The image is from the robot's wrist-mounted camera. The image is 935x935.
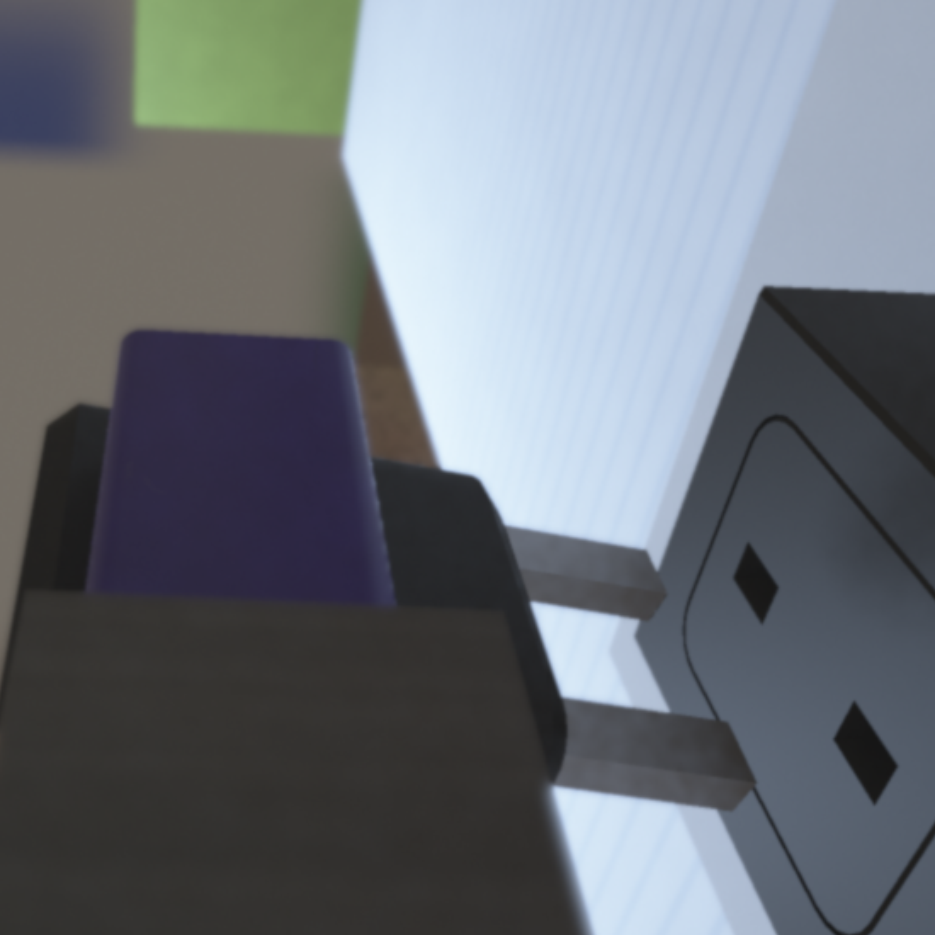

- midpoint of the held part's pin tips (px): (690, 668)
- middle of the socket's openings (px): (804, 660)
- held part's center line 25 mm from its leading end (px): (436, 628)
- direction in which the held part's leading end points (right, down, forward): [0.97, 0.17, 0.16]
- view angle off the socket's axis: 59.3 deg
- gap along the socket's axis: 11 mm
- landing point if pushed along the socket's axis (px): (801, 671)
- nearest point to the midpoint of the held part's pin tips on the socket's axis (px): (693, 657)
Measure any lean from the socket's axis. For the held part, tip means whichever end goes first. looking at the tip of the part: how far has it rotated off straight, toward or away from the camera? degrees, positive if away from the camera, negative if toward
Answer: +7.2°
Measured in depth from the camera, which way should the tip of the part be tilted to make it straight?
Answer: Toward the camera
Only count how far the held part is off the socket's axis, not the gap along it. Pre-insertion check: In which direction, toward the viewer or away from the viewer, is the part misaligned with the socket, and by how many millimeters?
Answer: Away from the viewer, 1 mm
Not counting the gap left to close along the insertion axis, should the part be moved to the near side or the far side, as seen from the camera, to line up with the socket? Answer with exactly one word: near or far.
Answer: near
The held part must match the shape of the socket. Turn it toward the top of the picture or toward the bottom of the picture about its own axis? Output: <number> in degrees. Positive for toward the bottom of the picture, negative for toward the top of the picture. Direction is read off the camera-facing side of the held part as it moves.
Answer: -3.4
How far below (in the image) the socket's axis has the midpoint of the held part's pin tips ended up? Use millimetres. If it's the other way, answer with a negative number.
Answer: 1
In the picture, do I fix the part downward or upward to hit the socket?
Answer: Fix it upward in the picture.
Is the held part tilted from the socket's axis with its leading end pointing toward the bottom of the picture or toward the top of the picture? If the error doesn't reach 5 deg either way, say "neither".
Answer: down
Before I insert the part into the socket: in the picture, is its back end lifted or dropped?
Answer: Lifted
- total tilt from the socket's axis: 10.0 deg
